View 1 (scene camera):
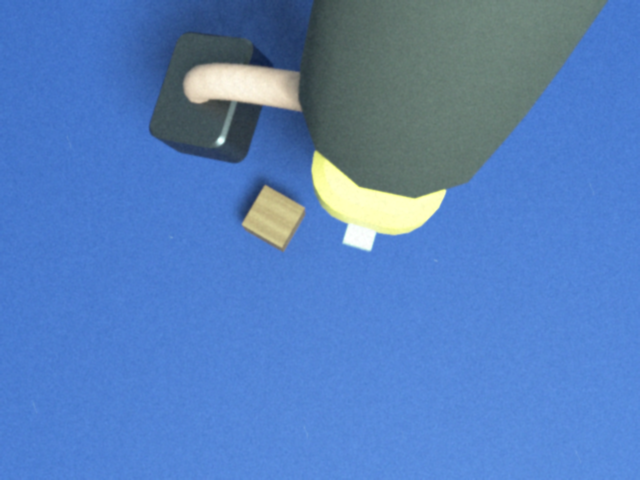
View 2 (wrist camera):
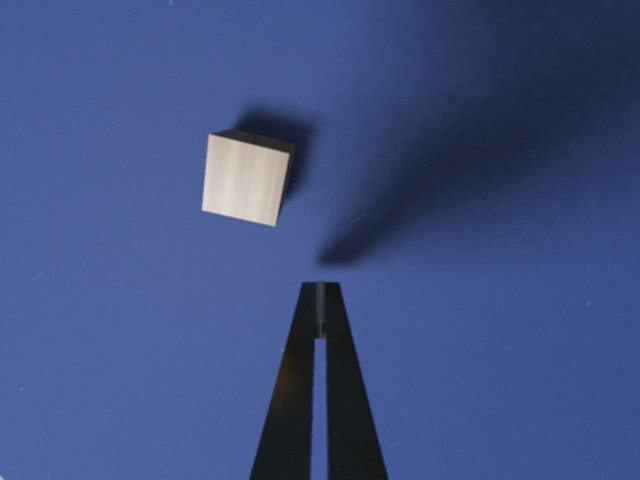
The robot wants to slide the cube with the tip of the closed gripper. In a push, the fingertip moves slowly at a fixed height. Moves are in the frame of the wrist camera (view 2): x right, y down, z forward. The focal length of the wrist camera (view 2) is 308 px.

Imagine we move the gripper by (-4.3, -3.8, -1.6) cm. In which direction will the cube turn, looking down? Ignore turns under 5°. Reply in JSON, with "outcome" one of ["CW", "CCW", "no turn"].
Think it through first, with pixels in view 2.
The push goes from (320, 287) to (206, 194).
In view 2, it goes mostly left.
The center of mass is at (252, 175).
The push's line passes below the center of mass.
Pushing left, below the center of mass, turns it clockwise.
Answer: {"outcome": "CW"}

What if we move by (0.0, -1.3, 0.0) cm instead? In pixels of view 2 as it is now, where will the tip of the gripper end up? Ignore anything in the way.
(320, 258)
